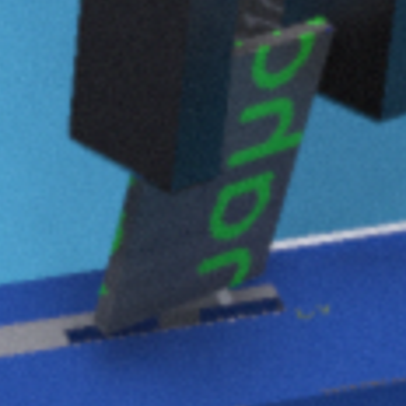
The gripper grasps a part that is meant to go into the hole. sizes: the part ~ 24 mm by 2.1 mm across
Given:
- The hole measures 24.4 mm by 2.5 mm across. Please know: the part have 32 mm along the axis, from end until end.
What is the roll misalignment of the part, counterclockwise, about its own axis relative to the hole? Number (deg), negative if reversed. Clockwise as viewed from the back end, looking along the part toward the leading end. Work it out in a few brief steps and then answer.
Across its leading end, its midline runs from (172, 294) to (186, 305)
Matched to the hole, that would run from (176, 293) to (182, 306)
So it's rolled about 26° counterclockwise
Answer: 26
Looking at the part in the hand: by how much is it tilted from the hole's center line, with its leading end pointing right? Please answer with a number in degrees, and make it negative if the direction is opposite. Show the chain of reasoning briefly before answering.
Leading end at (179, 299)
30 mm back along its center line: (244, 61)
If it were straight, that would be at (189, 67)
The difference has a component of 55.5 px right
At about 9.93 px/mm, that's 55.5 / 9.93 = 5.6 mm
Its back end leans asin(5.6 / 30) = 11° that way, so its leading end points left
Answer: -11
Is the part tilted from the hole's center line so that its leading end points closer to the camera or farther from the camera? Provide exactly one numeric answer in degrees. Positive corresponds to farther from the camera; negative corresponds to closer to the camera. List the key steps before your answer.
If it were straight, the part would be seen about 50° from end-on
It's seen about 56° from end-on
Its back end leans 56 - 50 = 6° farther from the camera, so its leading end points closer to the camera
Answer: -6
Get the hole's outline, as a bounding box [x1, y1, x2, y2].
[63, 295, 286, 344]
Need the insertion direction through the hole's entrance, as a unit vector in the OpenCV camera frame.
[0.02, 0.88, 0.47]
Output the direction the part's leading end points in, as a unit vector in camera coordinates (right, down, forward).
[-0.18, 0.90, 0.41]
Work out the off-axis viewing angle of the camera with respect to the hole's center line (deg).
50°
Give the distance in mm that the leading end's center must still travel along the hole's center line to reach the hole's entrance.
3.8 mm
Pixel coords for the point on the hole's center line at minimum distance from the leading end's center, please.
(176, 292)
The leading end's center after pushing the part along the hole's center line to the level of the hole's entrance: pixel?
(178, 327)
